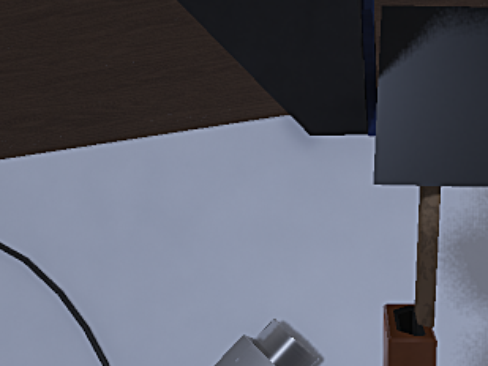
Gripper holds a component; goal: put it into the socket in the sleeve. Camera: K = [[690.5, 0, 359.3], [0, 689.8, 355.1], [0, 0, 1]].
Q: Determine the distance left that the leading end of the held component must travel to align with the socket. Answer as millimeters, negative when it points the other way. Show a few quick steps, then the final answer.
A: Tip at (423, 317), socket at (407, 319)
Gap along the axis ≈ 0.7 mm
Pushed straight in, it lands at (423, 322)
Its miss has a component of 15.2 px right
Scale that way ≈ 6.8 px/mm
Offset = 15.2 / 6.8 = 2.2 mm
Final answer: 2.2
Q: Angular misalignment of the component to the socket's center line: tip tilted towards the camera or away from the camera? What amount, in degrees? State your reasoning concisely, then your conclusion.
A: If it were straight, the component would be seen about 75° from end-on
It's seen about 79° from end-on
Its back end leans 79 - 75 = 4° away from the camera, so its tip points towards the camera
Final answer: Towards, 4°
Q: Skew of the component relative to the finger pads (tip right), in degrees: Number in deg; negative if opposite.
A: -3
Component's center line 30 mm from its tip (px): (432, 100)
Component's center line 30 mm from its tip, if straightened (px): (429, 98)
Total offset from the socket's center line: 2.7 mm
